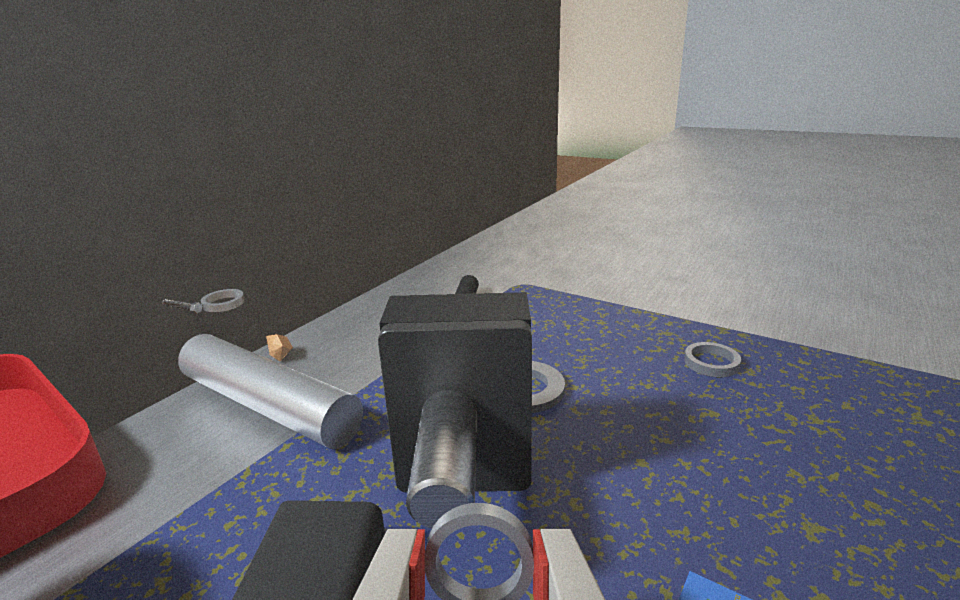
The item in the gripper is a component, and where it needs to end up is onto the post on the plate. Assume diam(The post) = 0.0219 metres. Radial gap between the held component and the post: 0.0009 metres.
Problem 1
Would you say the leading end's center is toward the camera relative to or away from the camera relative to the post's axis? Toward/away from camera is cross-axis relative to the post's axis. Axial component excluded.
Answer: toward

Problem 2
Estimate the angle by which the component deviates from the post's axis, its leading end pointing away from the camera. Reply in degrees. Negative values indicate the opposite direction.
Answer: 15

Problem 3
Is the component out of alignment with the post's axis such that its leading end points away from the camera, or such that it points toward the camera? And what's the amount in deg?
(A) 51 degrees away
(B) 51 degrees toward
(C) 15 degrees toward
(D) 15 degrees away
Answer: D

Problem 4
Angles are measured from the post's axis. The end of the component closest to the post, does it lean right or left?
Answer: It leans right.

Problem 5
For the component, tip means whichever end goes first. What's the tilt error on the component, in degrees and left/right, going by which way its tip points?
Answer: 3° right

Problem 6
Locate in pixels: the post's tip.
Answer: (440, 507)

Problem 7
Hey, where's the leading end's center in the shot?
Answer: (479, 551)

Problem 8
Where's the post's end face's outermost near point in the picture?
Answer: (440, 484)

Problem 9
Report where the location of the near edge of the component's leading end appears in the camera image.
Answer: (483, 502)

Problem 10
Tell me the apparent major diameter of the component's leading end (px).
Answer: 106

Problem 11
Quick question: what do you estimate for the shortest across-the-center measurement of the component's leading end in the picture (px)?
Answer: 96

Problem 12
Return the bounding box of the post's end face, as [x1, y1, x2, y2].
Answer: [409, 484, 470, 529]

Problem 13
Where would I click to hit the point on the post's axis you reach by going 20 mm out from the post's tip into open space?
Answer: (434, 562)

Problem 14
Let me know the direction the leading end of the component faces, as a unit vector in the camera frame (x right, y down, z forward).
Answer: [0.05, -0.16, 0.99]

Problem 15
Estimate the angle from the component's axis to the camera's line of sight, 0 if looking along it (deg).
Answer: 35

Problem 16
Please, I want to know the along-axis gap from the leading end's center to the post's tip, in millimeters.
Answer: 18

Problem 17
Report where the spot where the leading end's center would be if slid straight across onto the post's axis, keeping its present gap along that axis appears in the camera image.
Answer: (435, 555)

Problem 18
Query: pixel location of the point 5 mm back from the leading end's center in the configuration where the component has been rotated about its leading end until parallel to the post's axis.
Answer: (479, 566)
